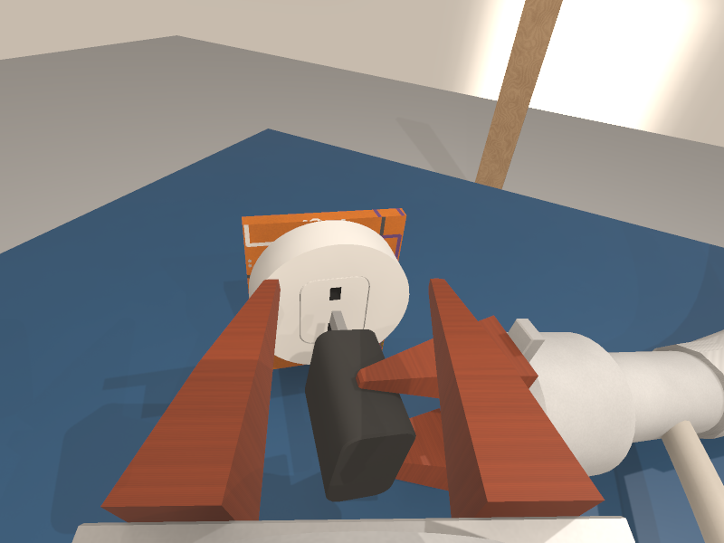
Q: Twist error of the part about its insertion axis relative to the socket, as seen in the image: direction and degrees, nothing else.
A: clockwise 7°
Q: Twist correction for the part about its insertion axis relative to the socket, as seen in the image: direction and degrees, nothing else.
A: counterclockwise 7°
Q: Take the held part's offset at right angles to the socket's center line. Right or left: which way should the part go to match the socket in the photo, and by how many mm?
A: Right, 5 mm
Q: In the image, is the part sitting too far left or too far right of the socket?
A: Left
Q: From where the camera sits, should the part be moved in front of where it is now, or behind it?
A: behind
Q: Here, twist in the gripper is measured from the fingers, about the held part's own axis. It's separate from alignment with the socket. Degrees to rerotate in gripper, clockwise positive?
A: +3°
